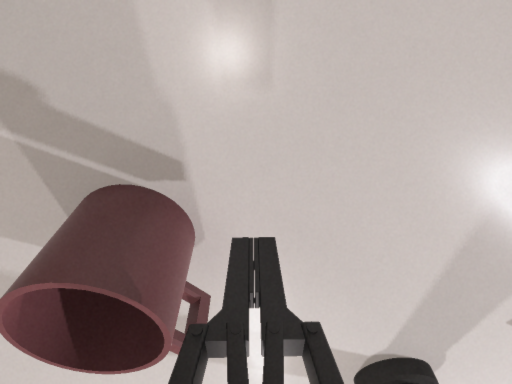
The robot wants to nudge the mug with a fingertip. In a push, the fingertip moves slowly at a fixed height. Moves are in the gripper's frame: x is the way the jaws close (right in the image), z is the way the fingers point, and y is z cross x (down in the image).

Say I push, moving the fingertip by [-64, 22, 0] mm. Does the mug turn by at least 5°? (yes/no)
no

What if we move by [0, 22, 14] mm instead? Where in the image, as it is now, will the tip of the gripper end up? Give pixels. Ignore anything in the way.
[253, 254]

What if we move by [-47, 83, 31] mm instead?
[197, 291]
